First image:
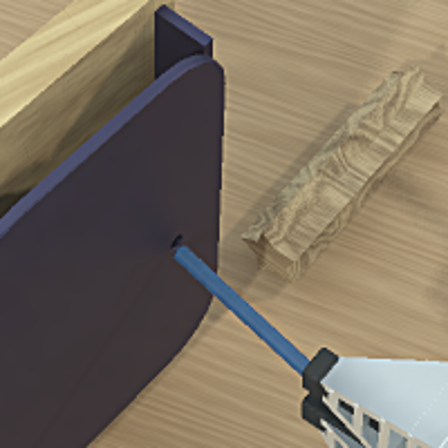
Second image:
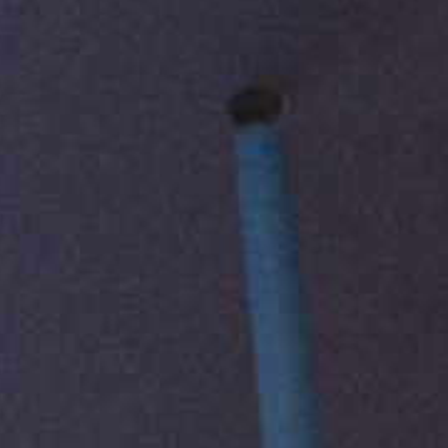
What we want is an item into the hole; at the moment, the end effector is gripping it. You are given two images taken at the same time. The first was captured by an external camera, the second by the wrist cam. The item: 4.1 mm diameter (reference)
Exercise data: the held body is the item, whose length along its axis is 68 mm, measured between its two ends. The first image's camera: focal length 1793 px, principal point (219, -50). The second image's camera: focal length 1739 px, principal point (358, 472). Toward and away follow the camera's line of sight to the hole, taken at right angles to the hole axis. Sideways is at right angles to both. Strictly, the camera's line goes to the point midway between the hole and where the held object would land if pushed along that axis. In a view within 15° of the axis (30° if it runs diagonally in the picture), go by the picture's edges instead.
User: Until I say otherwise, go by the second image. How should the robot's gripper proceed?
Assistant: Tilt the item's tail end 4° to the left and 4° toward the viewer, pivoting on its leading end. Move the item 1 mm toward the viewer. Then guide it straight in.
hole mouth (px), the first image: (176, 242)
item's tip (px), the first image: (178, 250)
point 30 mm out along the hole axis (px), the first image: (270, 314)
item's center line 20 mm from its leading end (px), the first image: (236, 304)
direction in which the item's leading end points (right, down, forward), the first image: [-0.71, -0.58, 0.39]
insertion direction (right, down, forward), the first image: [-0.76, -0.51, 0.42]
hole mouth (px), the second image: (258, 110)
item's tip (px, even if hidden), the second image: (260, 138)
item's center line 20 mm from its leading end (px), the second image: (280, 321)
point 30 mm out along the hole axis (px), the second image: (260, 376)
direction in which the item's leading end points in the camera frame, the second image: [-0.11, -0.80, 0.59]
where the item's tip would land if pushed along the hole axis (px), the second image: (259, 124)
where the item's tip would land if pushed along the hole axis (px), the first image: (172, 246)
